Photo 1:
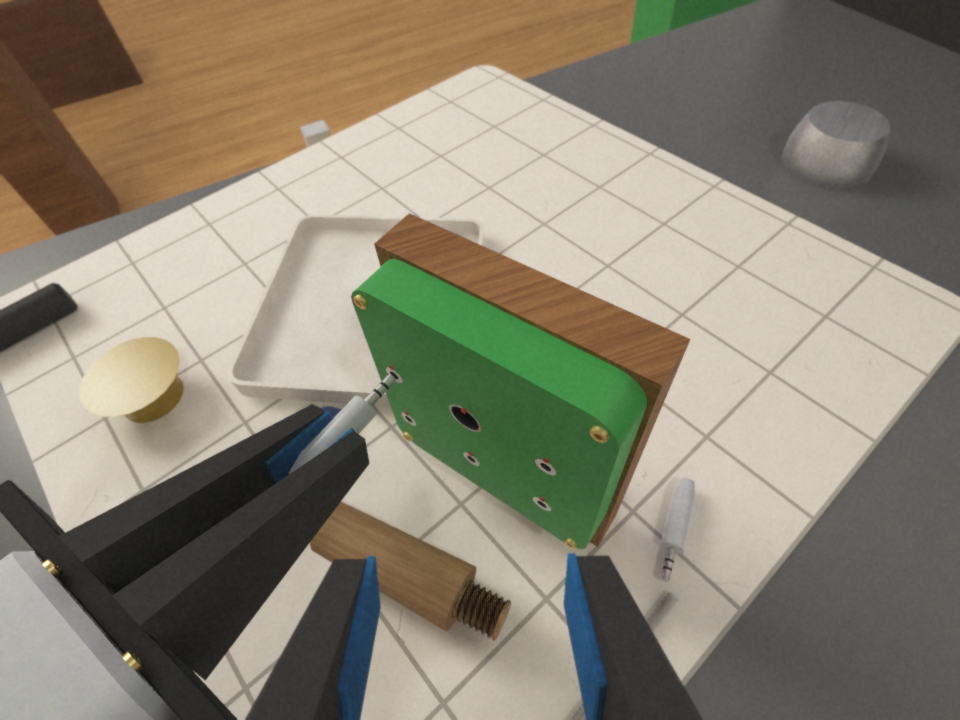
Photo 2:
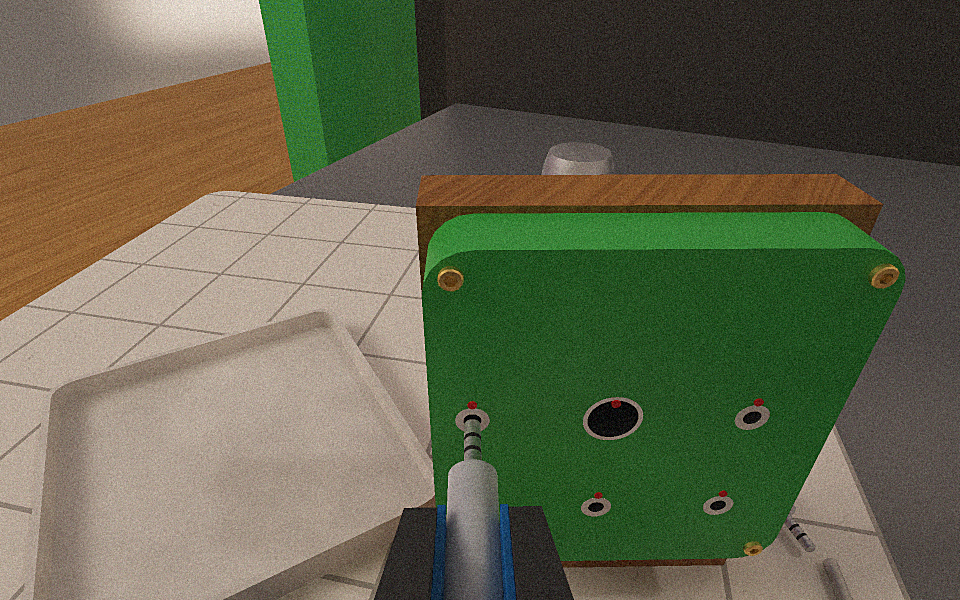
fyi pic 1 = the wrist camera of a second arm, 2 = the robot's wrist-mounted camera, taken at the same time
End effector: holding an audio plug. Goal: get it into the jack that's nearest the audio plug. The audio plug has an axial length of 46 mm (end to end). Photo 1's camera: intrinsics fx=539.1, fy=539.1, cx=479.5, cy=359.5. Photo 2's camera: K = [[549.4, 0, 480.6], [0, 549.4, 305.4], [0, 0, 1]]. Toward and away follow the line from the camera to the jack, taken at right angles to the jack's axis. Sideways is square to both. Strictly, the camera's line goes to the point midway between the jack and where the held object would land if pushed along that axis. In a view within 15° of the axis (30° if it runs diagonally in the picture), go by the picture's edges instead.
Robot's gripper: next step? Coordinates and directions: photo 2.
It's lined up and straight, so guide it straight in.
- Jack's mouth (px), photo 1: (394, 375)
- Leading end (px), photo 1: (392, 376)
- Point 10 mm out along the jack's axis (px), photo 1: (375, 395)
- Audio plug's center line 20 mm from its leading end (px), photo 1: (353, 418)
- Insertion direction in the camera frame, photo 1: [0.58, -0.68, 0.45]
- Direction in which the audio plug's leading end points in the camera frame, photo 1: [0.58, -0.68, 0.45]
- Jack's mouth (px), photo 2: (472, 420)
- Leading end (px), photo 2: (472, 423)
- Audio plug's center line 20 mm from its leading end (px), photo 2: (472, 502)
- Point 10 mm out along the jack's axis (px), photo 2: (472, 456)
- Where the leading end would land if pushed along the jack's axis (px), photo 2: (472, 420)
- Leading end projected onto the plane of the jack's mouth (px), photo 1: (394, 375)
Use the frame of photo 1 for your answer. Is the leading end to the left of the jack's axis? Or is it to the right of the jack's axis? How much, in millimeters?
0.0 mm
